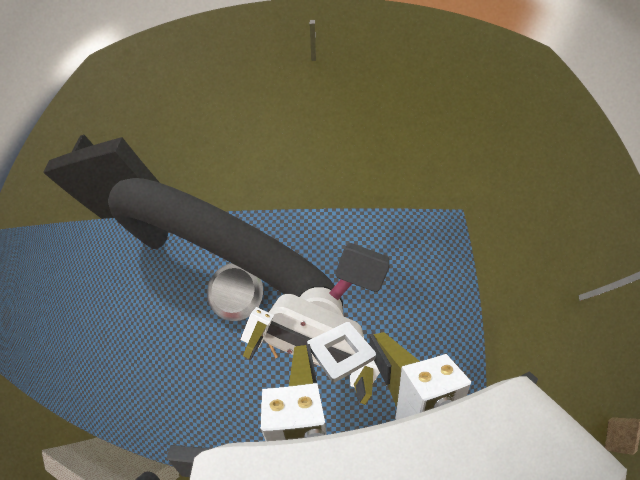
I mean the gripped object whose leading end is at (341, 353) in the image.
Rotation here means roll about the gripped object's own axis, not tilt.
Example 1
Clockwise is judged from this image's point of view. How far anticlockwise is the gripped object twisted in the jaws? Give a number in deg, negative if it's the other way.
21
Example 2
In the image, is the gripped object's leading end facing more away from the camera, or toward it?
Away
